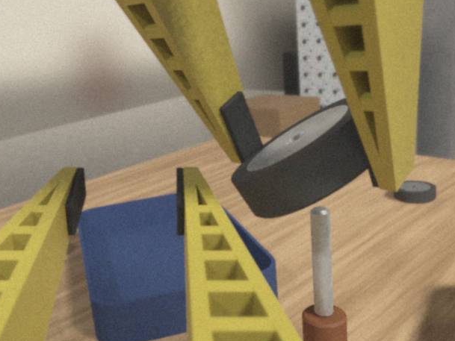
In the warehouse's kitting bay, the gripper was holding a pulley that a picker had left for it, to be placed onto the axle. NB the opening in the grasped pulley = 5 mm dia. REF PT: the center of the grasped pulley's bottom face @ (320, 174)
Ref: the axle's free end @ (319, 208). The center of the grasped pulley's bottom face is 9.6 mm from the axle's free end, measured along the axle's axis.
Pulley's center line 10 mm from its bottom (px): (296, 139)
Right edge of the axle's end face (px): (326, 208)
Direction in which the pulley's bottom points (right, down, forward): [0.57, 0.82, 0.09]
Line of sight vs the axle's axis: 68.6 degrees
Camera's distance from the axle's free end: 13.3 cm
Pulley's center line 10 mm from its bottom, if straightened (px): (318, 132)
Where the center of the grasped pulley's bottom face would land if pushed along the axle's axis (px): (321, 213)
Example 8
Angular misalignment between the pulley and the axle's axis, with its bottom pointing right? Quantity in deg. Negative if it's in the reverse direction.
29.3
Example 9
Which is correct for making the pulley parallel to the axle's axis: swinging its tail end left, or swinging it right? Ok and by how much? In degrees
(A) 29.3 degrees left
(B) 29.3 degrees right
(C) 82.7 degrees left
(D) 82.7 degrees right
B
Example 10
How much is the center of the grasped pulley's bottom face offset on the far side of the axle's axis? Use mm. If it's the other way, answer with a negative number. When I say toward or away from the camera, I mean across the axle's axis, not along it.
-3.3
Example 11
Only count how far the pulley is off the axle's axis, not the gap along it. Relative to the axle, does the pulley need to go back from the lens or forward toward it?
Back from the lens, 3.3 mm.
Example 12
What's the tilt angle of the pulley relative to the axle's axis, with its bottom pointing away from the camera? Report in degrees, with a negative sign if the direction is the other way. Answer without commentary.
-0.3
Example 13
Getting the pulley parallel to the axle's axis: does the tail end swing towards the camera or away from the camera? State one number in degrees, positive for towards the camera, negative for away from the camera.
0.3
